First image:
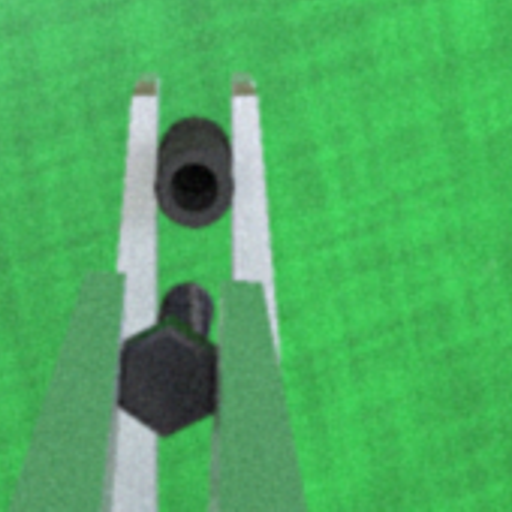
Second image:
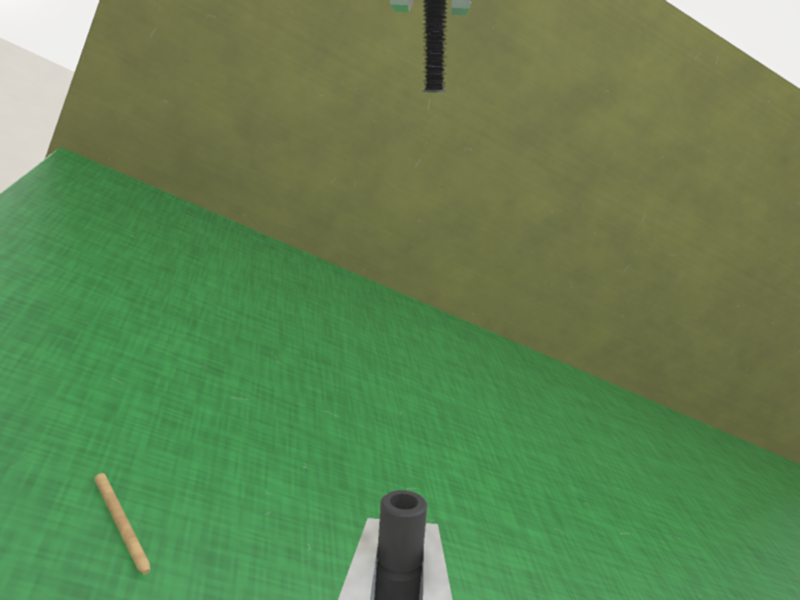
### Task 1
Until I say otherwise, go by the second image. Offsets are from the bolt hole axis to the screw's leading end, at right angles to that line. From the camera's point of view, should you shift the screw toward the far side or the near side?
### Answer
The near side
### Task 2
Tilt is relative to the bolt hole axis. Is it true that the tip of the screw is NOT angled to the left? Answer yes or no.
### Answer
yes
